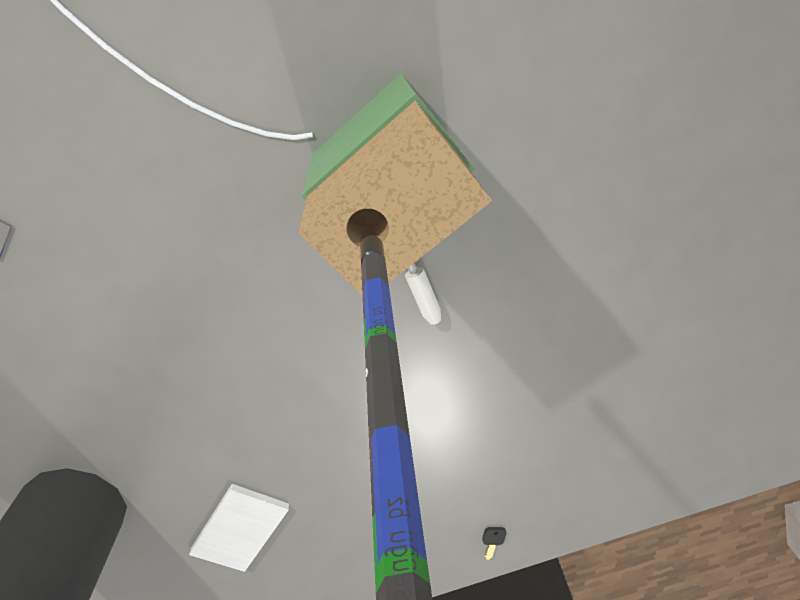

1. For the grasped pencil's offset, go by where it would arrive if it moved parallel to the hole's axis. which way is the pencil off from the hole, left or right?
right
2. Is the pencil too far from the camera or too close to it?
Too close to the camera, by 1.3 mm.
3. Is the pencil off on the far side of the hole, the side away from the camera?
No
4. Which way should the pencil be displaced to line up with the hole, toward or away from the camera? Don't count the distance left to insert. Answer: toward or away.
away
